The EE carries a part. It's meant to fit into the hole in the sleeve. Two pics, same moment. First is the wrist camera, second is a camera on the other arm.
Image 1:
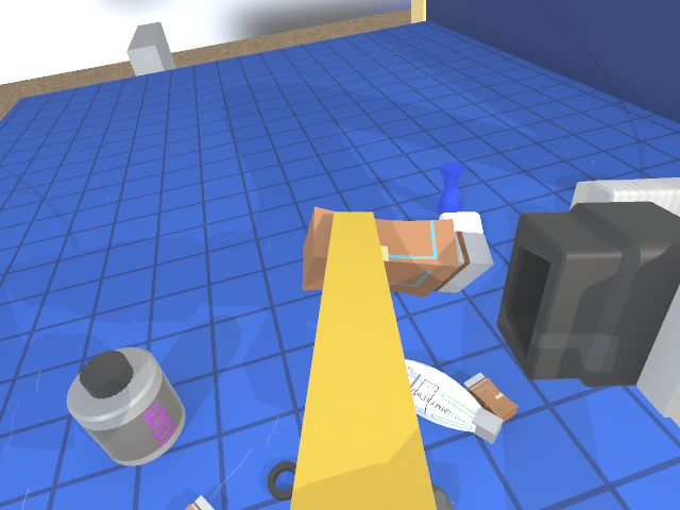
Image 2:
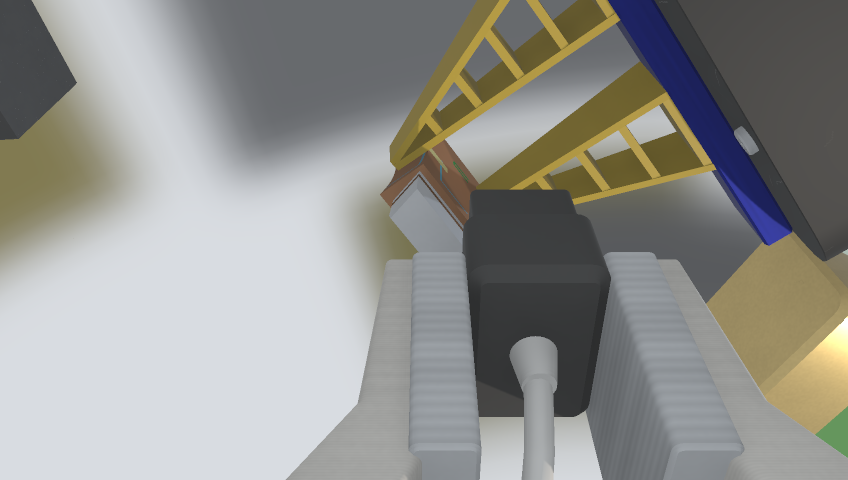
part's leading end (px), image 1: [473, 263]
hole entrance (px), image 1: [524, 296]
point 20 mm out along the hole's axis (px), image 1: [406, 299]
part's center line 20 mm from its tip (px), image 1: [375, 256]
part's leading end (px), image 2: [427, 233]
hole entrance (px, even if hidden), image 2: [515, 253]
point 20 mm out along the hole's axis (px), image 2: [503, 192]
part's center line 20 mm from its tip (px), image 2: [434, 189]
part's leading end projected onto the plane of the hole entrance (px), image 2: [427, 246]
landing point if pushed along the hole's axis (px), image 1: [492, 262]
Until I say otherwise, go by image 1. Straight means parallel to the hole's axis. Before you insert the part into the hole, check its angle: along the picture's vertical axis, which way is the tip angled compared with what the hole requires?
Down
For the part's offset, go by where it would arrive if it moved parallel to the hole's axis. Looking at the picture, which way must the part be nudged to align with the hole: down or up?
Down
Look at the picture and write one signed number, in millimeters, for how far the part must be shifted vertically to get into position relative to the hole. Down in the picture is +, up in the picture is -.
+6 mm
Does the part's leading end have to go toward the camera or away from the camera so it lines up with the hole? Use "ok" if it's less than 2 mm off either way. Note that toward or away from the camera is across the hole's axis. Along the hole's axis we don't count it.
toward
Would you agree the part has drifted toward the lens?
No
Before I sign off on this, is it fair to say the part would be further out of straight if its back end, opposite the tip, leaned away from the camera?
No
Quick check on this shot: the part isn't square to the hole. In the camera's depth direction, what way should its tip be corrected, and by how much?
Toward the camera, 8°
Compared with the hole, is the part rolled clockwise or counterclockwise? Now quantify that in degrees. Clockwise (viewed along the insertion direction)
38° clockwise
